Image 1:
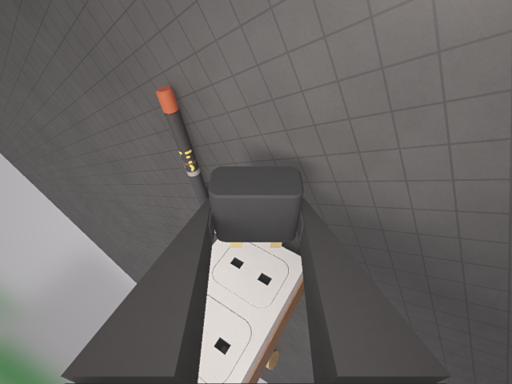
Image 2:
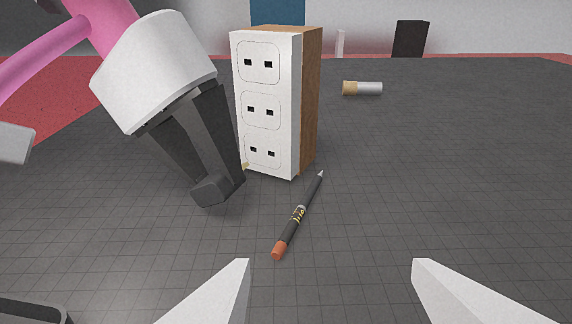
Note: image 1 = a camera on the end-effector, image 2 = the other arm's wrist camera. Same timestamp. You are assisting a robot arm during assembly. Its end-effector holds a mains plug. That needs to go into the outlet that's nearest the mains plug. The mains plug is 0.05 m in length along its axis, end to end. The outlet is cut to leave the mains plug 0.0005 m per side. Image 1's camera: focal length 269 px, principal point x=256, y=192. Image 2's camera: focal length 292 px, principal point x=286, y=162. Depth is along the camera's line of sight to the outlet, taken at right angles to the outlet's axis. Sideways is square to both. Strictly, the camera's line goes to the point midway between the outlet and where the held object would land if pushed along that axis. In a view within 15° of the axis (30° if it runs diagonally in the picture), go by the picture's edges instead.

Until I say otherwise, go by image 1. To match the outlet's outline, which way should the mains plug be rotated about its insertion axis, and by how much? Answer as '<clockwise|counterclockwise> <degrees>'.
clockwise 32
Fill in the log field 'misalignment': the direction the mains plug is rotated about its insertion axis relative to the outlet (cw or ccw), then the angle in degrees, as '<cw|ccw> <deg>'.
ccw 32
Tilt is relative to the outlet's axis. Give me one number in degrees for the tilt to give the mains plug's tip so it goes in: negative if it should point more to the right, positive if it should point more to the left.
-2°
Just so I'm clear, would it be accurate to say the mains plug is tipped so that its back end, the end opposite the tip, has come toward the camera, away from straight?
No
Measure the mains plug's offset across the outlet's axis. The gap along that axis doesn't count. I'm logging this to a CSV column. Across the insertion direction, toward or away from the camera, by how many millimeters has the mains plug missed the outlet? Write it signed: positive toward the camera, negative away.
2.1
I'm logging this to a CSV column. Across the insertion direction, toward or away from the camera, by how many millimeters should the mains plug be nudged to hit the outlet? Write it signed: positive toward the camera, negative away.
-2.1
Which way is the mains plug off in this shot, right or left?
It's off to the right.
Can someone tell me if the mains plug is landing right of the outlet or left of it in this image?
It's landing right of it.
